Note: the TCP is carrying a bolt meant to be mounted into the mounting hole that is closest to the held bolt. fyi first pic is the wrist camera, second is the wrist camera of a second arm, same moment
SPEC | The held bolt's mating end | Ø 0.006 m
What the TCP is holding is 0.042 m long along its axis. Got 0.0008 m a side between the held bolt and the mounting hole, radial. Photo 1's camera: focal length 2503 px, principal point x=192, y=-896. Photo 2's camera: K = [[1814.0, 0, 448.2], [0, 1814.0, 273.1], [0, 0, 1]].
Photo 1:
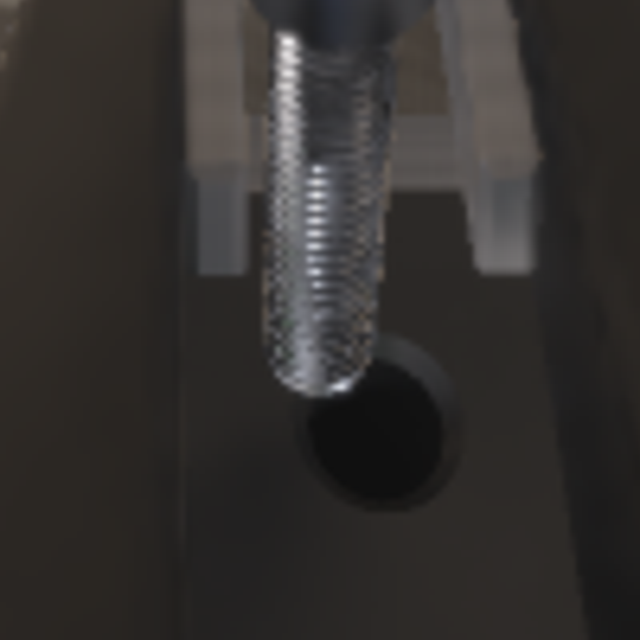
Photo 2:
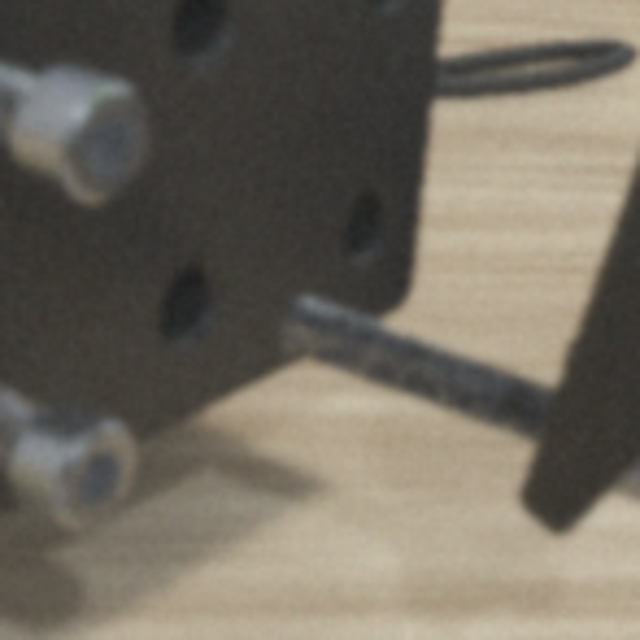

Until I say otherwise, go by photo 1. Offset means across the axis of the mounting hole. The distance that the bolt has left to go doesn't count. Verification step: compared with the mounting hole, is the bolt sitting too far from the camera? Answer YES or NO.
NO

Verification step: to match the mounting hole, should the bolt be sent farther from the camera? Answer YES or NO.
YES

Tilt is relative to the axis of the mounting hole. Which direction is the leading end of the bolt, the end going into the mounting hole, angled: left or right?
right

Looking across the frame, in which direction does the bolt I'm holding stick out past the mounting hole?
To the left.
